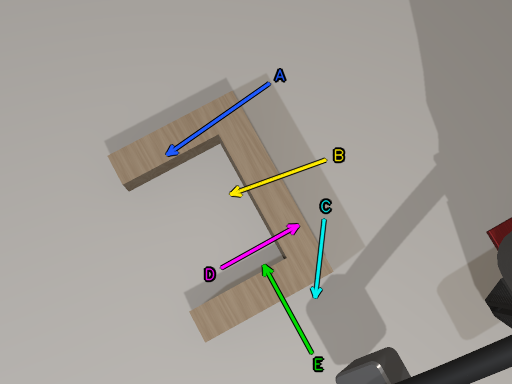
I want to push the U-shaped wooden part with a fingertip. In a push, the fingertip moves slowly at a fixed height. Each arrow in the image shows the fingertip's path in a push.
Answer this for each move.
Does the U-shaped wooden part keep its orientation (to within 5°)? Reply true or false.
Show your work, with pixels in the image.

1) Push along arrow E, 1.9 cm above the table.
Center of mass: [235, 207]
Path: [311, 352] to [264, 266]
Looking along the push, its line passes 0.2 cm left of the center of mass.
That leaves almost no lever to turn it.
Answer: true
